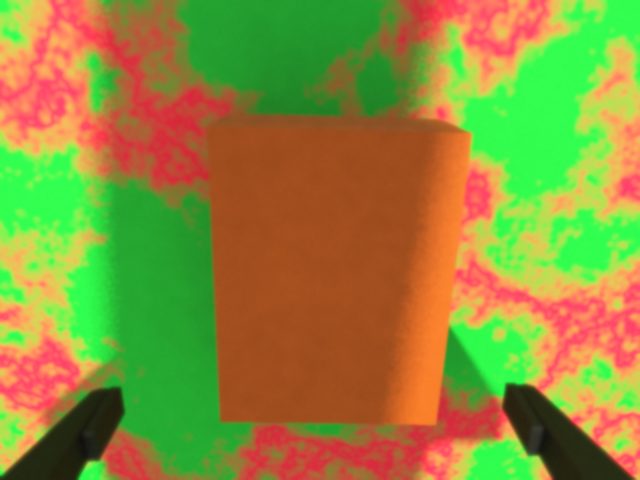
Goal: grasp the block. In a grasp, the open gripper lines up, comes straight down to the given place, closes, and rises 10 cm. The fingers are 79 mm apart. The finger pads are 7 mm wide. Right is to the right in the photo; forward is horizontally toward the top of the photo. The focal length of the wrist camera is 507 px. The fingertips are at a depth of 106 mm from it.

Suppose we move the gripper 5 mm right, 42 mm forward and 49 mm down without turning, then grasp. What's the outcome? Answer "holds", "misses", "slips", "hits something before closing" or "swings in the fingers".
holds

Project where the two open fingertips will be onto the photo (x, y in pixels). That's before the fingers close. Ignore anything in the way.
(187, 153) and (476, 152)
